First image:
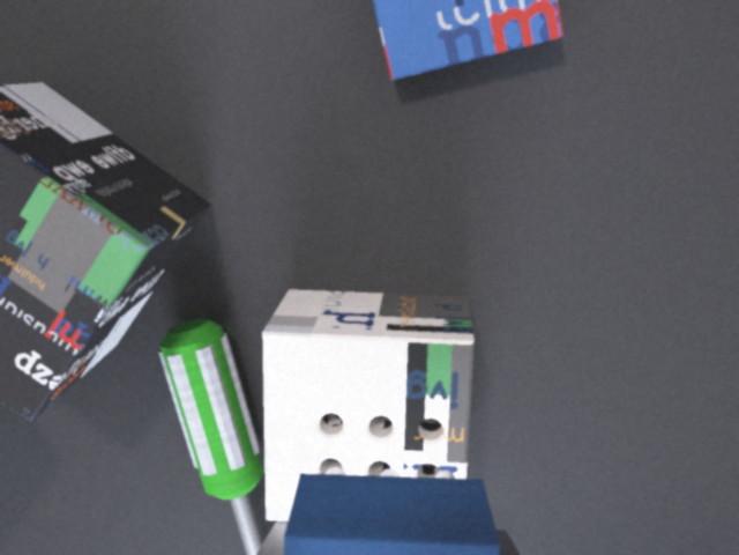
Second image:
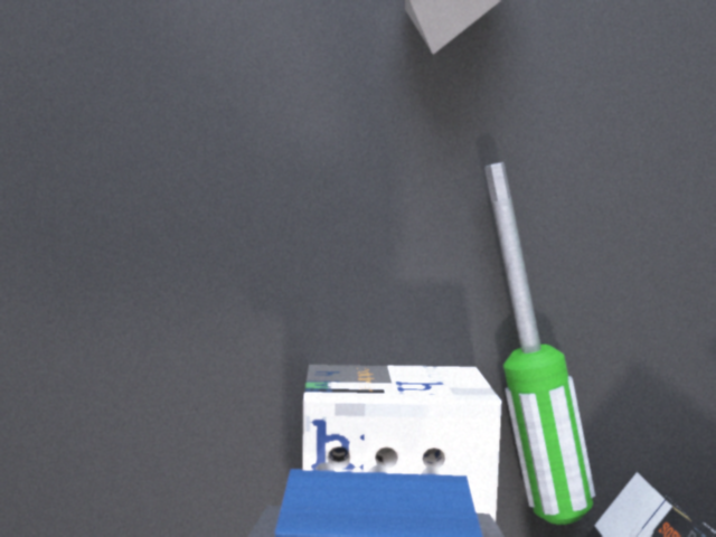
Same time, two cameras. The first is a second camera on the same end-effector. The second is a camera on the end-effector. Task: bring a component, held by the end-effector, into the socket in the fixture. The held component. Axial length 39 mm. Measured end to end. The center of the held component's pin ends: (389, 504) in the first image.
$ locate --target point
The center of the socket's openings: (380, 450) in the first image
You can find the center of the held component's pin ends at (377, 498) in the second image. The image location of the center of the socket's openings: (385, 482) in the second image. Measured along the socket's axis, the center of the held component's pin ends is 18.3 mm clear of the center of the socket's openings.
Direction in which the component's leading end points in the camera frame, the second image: [0.02, -0.20, 0.98]
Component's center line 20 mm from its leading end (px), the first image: (389, 551)
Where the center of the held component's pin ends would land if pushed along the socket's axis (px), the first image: (393, 464)
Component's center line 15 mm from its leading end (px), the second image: (377, 532)
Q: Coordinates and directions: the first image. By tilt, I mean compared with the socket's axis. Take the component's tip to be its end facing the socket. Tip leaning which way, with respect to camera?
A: Away from the camera.
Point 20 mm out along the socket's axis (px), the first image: (374, 493)
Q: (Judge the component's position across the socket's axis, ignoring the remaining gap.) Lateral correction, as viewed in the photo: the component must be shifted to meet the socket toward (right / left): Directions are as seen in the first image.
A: Left
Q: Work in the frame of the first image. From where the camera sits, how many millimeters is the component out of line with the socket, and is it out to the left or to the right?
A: 3.6 mm, to the right
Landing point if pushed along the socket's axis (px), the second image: (373, 469)
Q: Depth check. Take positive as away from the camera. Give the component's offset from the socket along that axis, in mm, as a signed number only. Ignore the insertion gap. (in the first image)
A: +3.1
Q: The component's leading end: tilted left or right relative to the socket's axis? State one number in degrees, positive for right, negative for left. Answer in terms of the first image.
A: -3
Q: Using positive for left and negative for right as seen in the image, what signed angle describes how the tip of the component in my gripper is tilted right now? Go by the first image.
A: 3°
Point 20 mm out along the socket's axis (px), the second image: (391, 515)
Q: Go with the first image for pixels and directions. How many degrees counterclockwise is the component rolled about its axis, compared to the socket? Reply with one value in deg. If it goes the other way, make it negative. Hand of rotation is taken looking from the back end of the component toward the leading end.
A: 0
